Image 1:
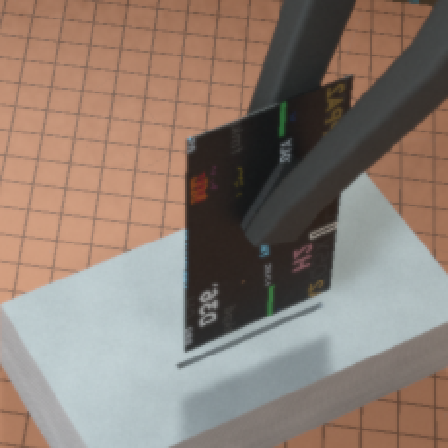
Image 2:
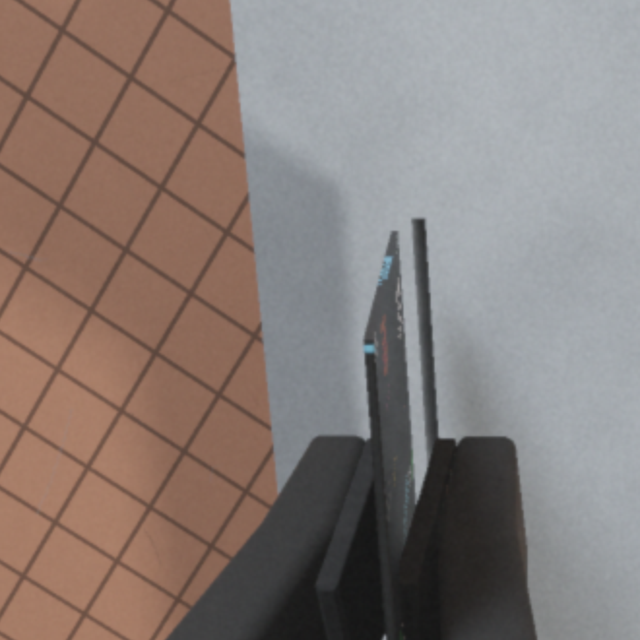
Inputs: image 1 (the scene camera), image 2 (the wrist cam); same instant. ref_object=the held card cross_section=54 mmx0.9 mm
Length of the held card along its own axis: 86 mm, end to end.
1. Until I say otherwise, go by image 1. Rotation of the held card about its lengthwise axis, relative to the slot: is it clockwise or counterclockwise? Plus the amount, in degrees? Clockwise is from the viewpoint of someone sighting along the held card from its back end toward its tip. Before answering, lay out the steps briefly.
Across its tip, its midline runs from [188, 350] to [325, 290]
Matched to the slot, that would run from [188, 350] to [325, 290]
So it's rolled about 0°
Answer: 0°

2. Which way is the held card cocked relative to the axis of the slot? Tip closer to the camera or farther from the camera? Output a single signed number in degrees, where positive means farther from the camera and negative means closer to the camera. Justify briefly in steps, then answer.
Tip at [257, 320]
50 mm back along its center line: [265, 203]
If it were straight, that would be at [283, 224]
The difference has a component of 18.4 px farther from the camera
At about 2.68 px/mm, that's 18.4 / 2.68 = 6.9 mm
Its back end leans asin(6.9 / 50) = 8° that way, so its tip points closer to the camera
Answer: -8

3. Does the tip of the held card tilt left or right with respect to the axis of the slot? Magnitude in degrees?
8° right

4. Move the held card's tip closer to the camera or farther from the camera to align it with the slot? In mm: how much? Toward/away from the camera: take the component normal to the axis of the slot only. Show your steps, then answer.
Image 1: tip at [257, 320], slot at [251, 335]
Image 2: tip at [407, 424], slot at [430, 408]
Let g be the gap along the axis, d the offset away from image 1's camera, and s the offset to the right in image 1
s ≈ 0.8 mm
In image 1 it looks 5.0 mm out along the axis: 0.57 g + 0.82 d = 5.0
In image 2 it looks -0.9 mm across the axis (right is positive): 1.0 d - 0.01 s = -0.9
Solving: g = 10.1 mm, d = -0.9 mm
Answer: 0.9 mm farther
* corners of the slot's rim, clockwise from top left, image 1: [176, 364], [320, 302], [323, 306], [180, 369]
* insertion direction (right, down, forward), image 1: [0.00, 0.55, 0.83]
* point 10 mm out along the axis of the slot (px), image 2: [416, 424]
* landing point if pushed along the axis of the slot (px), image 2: [422, 408]
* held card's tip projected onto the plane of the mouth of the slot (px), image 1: [253, 337]

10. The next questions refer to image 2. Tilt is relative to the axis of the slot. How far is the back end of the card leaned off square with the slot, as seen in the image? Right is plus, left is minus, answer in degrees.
11°
